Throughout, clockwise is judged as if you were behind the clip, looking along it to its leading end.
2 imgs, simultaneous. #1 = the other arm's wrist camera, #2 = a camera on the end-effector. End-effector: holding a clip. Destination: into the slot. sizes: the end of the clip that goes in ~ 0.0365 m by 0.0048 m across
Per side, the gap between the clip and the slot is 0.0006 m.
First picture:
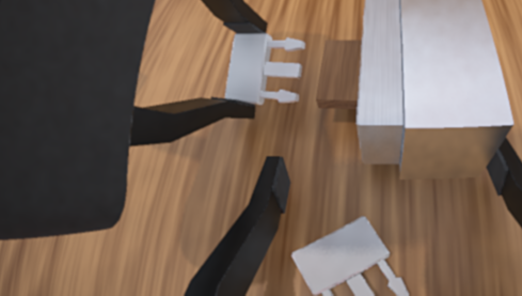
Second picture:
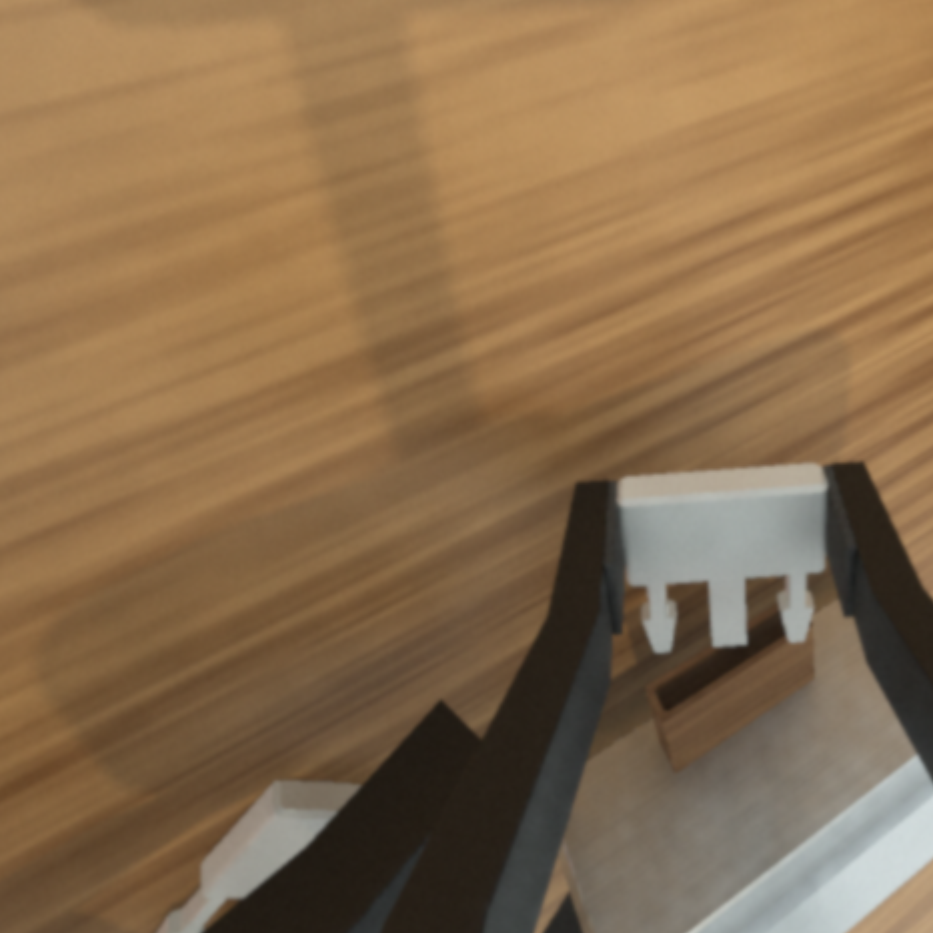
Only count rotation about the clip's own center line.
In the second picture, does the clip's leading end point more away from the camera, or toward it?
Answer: away
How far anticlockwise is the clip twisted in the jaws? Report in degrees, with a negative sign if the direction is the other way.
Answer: 0.0
